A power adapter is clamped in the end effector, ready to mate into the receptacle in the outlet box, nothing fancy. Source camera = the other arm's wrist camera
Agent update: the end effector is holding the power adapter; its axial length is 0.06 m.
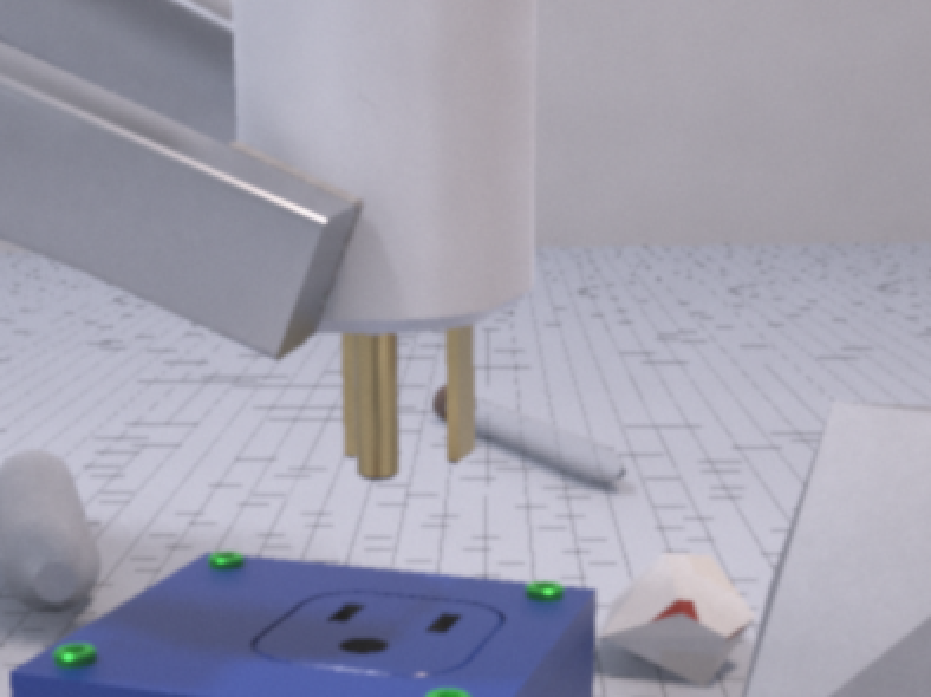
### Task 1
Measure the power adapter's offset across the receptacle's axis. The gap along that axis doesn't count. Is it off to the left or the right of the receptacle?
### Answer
right
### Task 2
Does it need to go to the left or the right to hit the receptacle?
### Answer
left
